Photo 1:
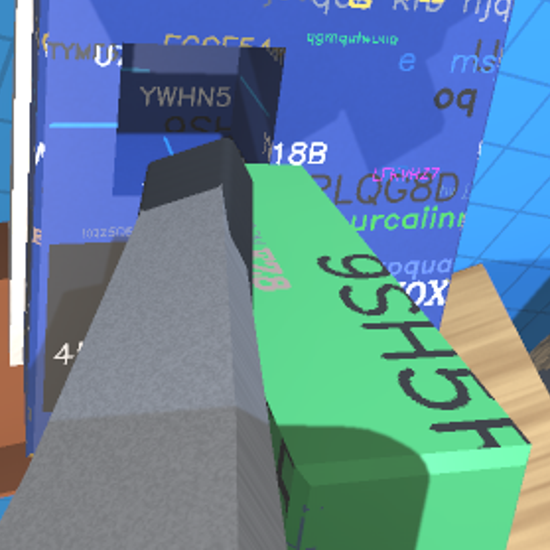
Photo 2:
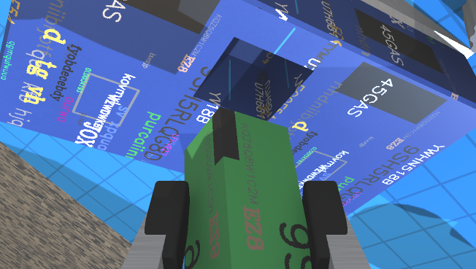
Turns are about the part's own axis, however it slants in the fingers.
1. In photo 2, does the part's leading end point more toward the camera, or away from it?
Away

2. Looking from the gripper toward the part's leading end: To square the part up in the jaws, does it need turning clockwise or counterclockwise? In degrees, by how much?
31 degrees counterclockwise

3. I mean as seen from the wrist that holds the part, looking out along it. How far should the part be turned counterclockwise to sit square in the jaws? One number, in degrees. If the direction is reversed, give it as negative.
31

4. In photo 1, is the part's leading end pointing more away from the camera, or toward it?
Away

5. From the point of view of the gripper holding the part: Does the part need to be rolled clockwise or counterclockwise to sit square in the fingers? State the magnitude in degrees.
31 degrees counterclockwise
